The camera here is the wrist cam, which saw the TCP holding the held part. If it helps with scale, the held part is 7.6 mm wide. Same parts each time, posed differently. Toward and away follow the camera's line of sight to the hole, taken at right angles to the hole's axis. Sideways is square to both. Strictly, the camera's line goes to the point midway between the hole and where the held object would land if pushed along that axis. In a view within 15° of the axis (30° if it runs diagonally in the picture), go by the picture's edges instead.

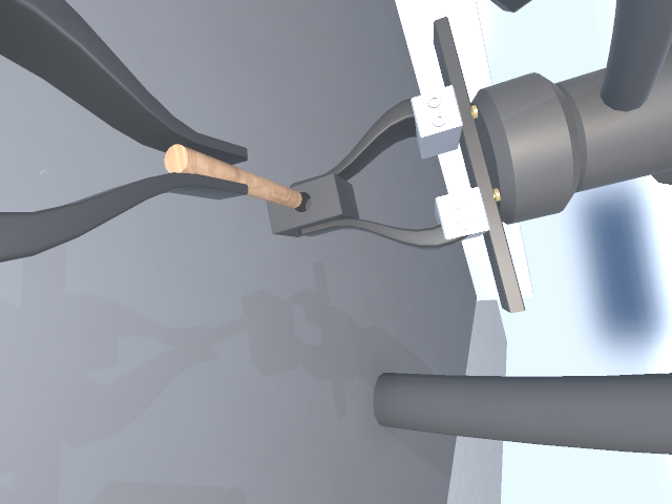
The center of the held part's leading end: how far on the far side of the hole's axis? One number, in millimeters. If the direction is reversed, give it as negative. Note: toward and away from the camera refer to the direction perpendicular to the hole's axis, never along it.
0
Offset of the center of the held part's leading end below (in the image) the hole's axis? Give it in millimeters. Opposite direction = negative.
0
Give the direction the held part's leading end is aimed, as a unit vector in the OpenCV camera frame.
[0.35, 0.03, 0.94]

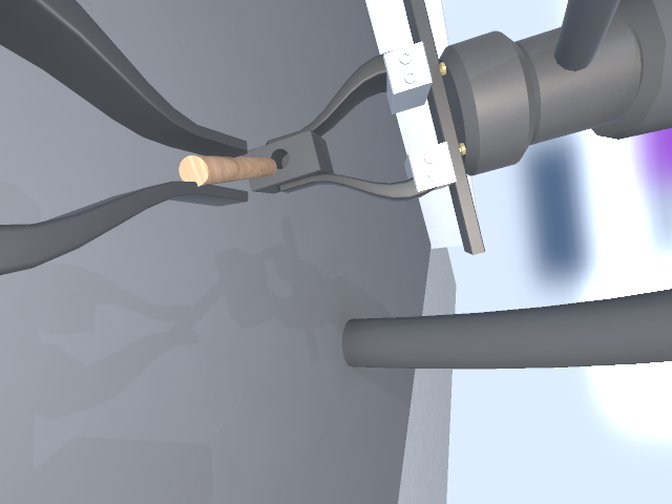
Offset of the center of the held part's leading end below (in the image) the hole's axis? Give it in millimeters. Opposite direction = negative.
5
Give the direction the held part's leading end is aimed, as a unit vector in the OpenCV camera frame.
[0.10, -0.23, 0.97]

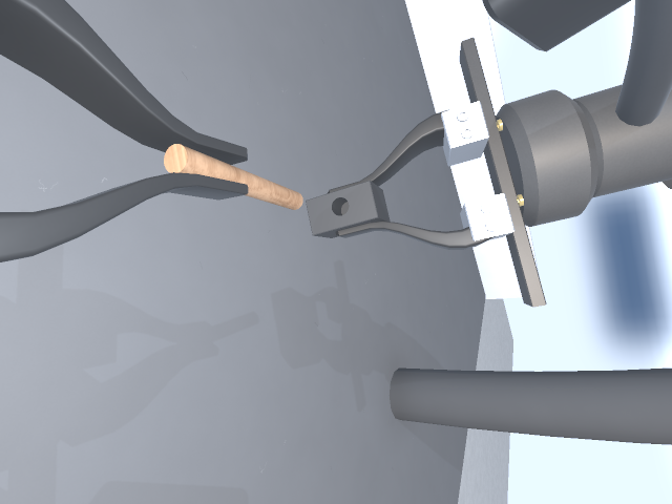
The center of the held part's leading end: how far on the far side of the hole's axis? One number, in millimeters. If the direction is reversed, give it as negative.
8
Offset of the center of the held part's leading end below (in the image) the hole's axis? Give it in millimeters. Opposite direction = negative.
4
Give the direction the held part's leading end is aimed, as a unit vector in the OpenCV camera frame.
[0.36, 0.04, 0.93]

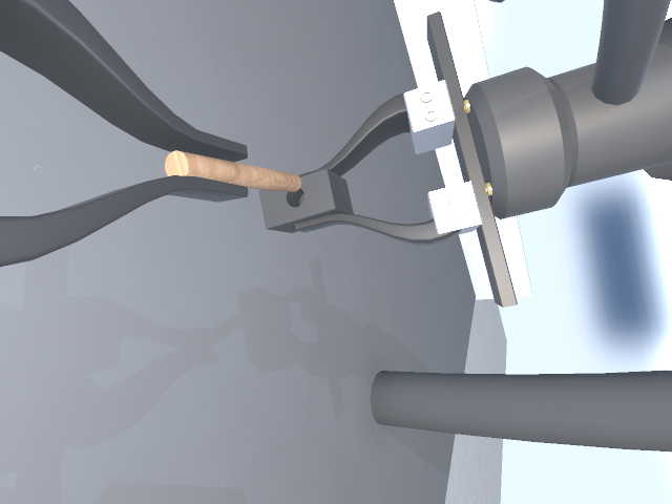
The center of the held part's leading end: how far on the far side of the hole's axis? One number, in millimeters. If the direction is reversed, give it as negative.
-1
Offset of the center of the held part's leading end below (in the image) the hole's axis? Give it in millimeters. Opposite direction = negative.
-5
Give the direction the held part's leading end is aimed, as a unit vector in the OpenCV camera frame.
[0.34, -0.10, 0.93]

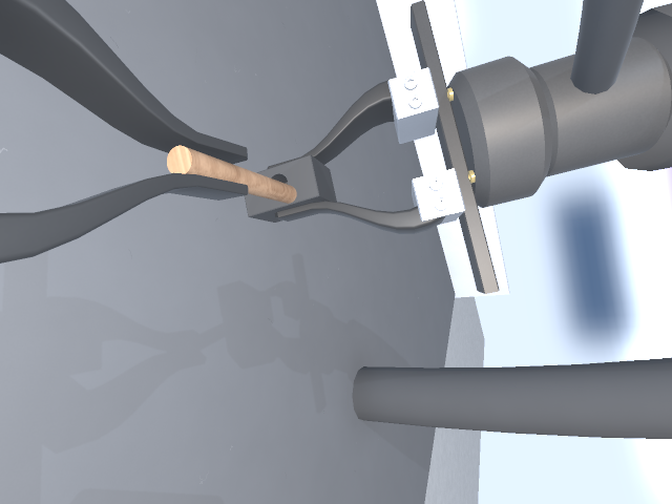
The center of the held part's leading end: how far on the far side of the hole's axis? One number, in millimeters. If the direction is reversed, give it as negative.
-8
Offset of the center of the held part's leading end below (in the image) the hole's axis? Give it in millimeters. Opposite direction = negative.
2
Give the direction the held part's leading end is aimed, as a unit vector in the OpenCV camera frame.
[0.30, -0.01, 0.96]

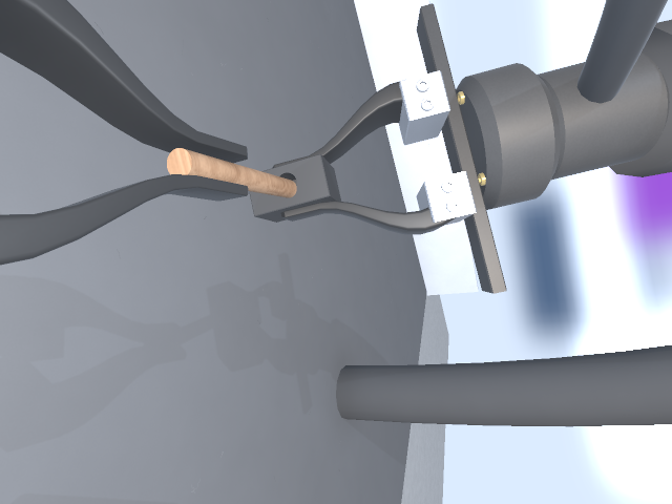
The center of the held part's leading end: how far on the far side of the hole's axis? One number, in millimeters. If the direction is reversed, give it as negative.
-2
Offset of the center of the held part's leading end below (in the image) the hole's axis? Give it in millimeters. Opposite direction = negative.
2
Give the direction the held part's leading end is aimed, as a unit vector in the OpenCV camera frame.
[0.30, -0.06, 0.95]

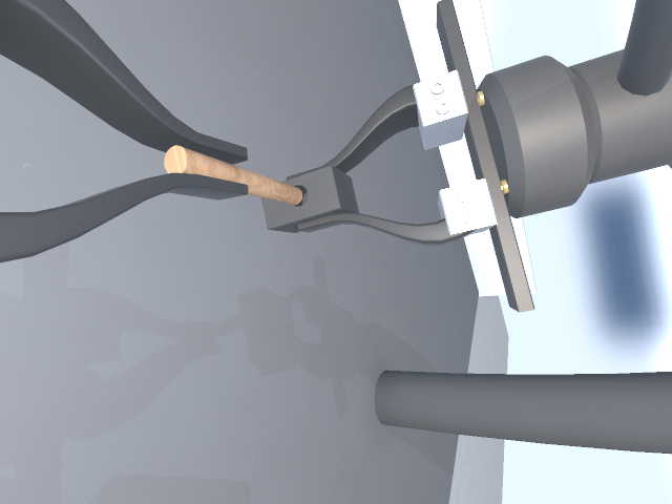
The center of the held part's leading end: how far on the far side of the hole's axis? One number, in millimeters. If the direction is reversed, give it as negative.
2
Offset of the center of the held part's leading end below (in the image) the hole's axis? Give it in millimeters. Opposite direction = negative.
1
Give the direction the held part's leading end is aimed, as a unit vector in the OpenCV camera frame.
[0.35, 0.00, 0.94]

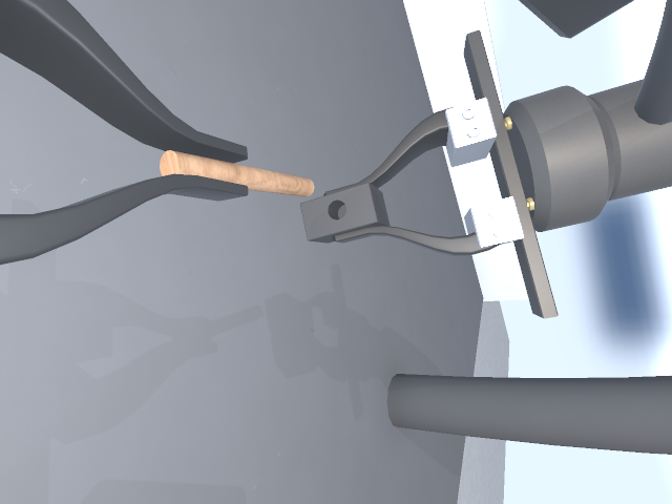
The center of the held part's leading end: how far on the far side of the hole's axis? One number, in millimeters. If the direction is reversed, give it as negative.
9
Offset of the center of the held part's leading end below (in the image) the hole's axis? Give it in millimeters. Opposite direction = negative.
-4
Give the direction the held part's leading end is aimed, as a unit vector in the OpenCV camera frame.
[0.47, -0.06, 0.88]
